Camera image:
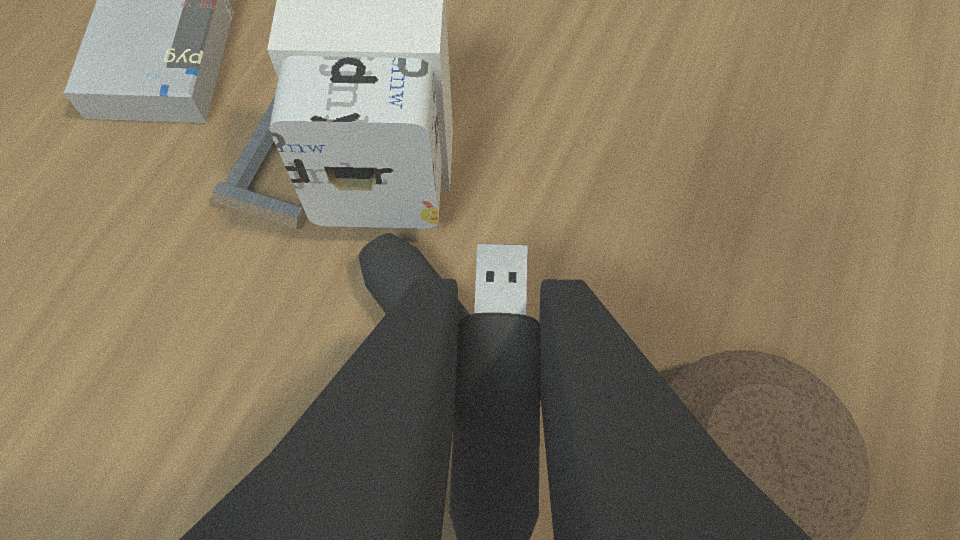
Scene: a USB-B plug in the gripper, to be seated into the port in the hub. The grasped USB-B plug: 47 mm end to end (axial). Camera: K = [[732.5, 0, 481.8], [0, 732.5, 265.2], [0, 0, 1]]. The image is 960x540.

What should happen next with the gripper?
Swing the USB-B plug's tail end 6 deg closer to the camera, pivoting on its tip. Move the USB-B plug 27 mm left and 8 mm farther from the camera. Then push it straight in.
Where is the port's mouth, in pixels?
(351, 179)
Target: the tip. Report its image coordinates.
(502, 251)
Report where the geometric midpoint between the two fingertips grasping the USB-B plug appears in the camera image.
(498, 326)
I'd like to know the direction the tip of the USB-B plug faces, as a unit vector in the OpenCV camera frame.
[0.04, -0.94, 0.34]
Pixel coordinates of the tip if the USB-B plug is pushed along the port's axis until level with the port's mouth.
(503, 165)
